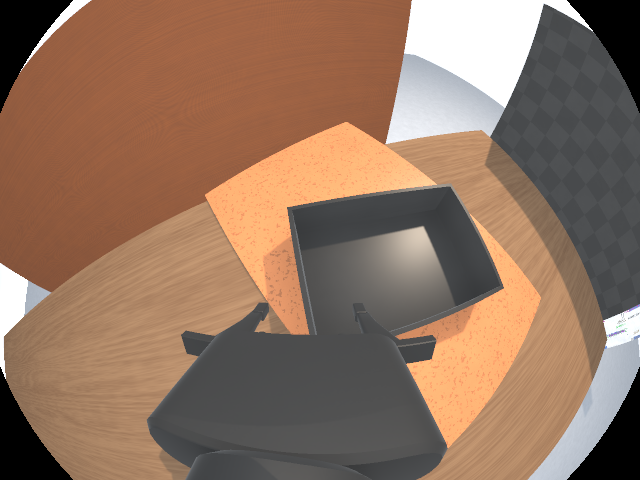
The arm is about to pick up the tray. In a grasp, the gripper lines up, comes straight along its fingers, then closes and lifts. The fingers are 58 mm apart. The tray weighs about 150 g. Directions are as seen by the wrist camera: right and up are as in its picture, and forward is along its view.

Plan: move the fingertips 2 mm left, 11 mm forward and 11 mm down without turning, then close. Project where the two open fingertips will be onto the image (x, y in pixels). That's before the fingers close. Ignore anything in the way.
[270, 316] and [347, 317]

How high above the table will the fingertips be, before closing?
33 mm

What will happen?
It's held firmly, and lifts cleanly.

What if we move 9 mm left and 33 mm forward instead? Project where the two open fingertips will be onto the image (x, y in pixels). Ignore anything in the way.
[267, 295] and [335, 295]

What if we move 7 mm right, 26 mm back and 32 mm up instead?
[268, 266] and [373, 265]
